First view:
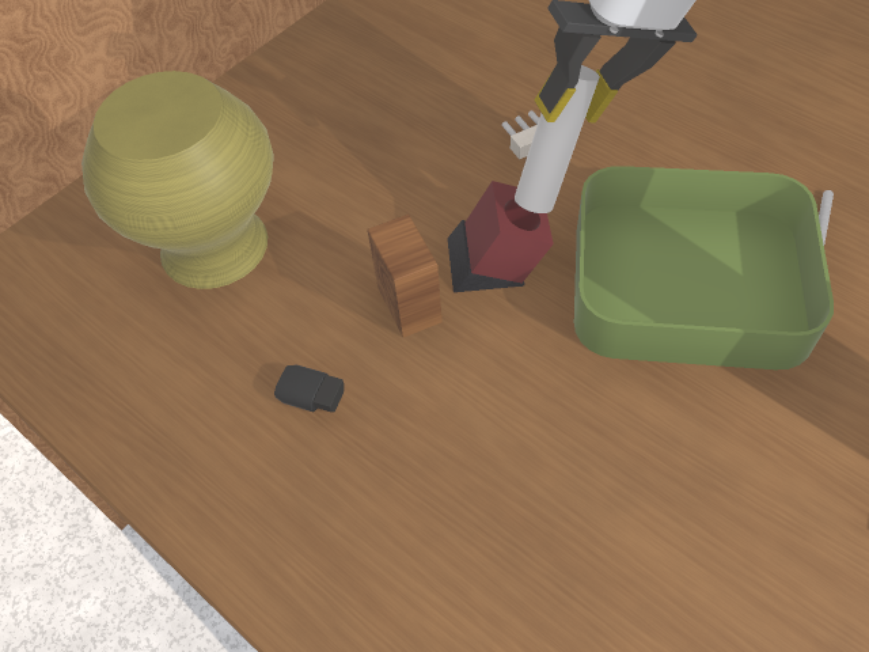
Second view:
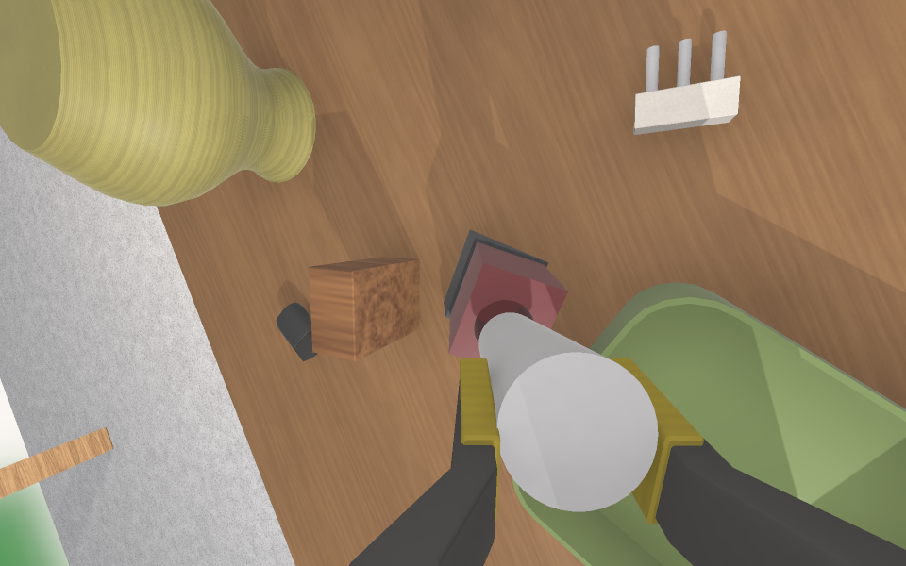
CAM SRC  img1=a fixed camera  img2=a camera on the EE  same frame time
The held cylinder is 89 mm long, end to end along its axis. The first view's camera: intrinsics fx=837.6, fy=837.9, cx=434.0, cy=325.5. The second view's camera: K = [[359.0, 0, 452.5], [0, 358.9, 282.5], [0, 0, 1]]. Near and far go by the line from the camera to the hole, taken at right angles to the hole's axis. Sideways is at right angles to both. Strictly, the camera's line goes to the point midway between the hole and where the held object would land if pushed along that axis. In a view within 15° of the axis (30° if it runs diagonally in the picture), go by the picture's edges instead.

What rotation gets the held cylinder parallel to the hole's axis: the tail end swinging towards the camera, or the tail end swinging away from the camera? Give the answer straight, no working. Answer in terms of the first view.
Towards
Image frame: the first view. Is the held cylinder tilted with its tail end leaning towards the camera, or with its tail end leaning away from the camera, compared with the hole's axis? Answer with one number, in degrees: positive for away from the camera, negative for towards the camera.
10.1
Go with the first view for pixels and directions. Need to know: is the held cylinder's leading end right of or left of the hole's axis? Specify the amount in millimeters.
Right, 1.3 mm
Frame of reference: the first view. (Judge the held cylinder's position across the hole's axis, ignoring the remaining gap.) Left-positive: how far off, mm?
-1.3 mm
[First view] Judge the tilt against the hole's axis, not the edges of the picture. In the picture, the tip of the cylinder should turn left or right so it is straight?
left
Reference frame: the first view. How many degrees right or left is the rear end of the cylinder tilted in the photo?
15.8° left.
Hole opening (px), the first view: (522, 214)
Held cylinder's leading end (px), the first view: (533, 202)
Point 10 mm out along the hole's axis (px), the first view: (529, 204)
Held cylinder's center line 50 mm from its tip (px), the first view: (557, 132)
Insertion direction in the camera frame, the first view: [-0.38, 0.54, 0.75]
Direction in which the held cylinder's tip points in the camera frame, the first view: [-0.22, 0.77, 0.59]
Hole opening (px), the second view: (504, 328)
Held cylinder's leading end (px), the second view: (510, 344)
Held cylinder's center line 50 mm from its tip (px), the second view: (532, 373)
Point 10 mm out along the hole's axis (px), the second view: (507, 338)
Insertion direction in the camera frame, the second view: [0.01, -0.31, 0.95]
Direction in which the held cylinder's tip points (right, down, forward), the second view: [0.04, 0.01, 1.00]
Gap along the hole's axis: 13.4 mm
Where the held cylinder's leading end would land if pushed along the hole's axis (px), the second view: (505, 330)
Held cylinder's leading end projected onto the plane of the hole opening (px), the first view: (524, 215)
